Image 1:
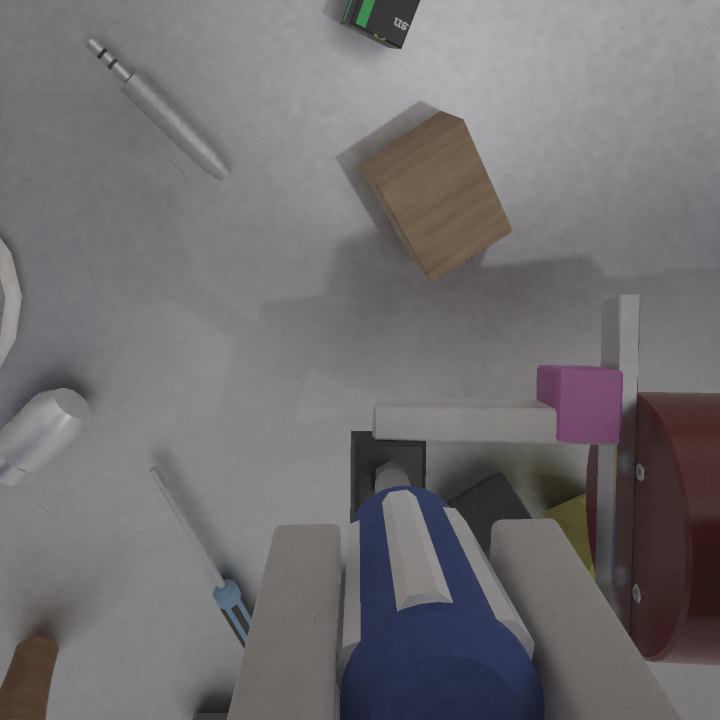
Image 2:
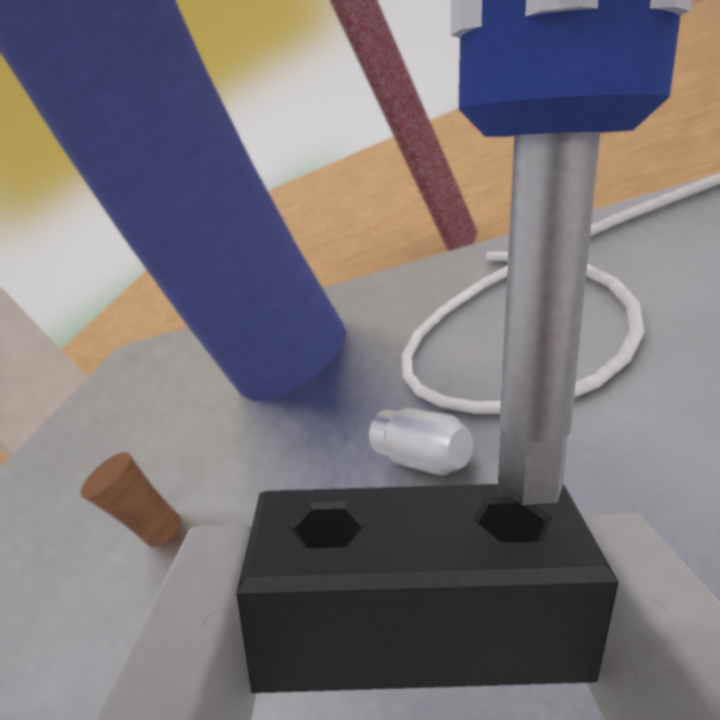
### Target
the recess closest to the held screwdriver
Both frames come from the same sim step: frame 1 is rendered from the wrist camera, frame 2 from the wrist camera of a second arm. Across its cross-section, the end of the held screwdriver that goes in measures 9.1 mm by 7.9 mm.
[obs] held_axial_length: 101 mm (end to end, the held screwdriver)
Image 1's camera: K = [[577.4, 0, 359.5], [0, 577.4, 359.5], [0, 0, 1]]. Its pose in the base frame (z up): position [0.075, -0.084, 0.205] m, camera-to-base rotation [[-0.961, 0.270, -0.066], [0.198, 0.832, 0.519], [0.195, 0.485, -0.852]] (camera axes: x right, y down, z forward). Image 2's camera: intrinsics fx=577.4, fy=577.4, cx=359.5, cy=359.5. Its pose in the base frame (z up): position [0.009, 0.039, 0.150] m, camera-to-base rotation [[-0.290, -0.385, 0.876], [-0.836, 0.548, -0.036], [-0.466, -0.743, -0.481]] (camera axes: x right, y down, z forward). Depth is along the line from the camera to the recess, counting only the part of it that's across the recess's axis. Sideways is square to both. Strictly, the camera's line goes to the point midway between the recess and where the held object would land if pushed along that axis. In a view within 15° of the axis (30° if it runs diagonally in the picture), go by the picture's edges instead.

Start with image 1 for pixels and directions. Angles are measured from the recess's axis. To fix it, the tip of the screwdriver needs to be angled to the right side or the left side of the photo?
It needs to be angled to the left side.

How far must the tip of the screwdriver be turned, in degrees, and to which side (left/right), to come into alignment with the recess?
4 degrees, left

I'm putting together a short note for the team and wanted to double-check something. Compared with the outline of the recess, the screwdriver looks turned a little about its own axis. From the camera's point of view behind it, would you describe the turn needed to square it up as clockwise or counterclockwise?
Clockwise

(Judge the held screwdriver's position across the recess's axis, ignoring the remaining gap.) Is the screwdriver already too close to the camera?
Yes

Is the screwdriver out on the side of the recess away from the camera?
No
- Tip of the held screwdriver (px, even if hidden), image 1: [390, 476]
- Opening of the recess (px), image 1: [388, 479]
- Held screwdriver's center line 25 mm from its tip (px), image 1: [396, 503]
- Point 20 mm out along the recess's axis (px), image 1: [398, 499]
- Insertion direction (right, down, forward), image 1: [-0.08, -0.04, 1.00]
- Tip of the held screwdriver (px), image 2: [529, 491]
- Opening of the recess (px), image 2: [512, 518]
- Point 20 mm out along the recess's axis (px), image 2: [525, 392]
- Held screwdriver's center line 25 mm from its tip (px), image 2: [542, 316]
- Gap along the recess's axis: 4.6 mm
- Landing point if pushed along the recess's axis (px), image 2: [526, 517]
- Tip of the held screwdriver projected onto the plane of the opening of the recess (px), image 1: [388, 472]
